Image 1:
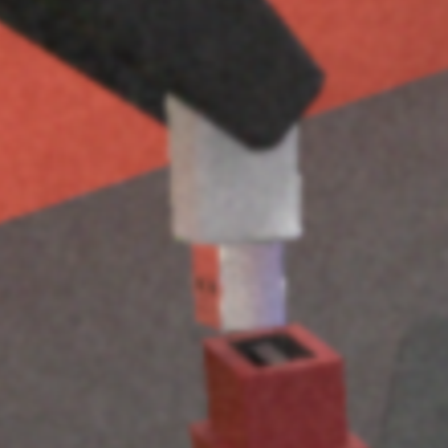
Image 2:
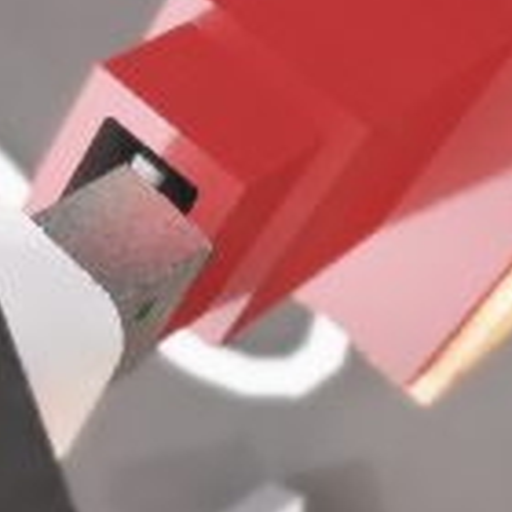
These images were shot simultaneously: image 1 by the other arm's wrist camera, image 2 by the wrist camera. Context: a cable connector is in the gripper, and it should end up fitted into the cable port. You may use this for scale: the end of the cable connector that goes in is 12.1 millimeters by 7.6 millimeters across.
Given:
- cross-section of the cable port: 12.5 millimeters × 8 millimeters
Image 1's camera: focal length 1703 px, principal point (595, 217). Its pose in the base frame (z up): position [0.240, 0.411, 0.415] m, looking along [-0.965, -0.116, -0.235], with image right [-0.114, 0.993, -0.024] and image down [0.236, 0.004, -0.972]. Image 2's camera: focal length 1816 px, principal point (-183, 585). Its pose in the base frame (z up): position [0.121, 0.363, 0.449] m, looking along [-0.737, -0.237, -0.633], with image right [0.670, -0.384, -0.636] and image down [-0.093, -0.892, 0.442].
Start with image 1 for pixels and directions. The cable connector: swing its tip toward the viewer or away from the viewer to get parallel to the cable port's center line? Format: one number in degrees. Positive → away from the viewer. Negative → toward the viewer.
9
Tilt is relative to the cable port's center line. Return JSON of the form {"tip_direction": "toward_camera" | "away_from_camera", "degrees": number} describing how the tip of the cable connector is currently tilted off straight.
{"tip_direction": "toward_camera", "degrees": 9}
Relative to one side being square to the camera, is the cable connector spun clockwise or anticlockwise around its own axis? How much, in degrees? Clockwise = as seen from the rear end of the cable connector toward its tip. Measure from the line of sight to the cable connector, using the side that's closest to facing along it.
Anticlockwise, 16°
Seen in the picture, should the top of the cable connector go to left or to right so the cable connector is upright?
left
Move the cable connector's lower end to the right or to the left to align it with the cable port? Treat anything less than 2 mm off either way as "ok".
Right
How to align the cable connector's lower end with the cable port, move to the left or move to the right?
Right
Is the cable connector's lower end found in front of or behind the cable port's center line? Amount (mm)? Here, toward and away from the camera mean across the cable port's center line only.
In front, 2.8 mm
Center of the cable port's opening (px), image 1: (271, 349)
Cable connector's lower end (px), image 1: (240, 324)
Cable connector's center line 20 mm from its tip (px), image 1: (233, 157)
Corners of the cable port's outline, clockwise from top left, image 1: (224, 341), (286, 330), (320, 357), (255, 368)
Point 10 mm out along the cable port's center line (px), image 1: (265, 270)
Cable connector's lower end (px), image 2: (134, 267)
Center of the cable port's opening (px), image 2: (110, 224)
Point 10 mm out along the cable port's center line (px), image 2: (24, 275)
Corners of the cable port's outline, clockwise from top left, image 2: (107, 112), (202, 191), (112, 330), (26, 254)
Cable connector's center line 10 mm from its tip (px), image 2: (28, 331)
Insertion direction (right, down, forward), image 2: [0.64, -0.44, 0.63]
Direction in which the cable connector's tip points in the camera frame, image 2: [0.73, -0.47, 0.50]
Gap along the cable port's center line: 4.2 mm
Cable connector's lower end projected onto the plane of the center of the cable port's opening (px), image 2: (169, 245)
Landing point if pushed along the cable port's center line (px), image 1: (242, 358)
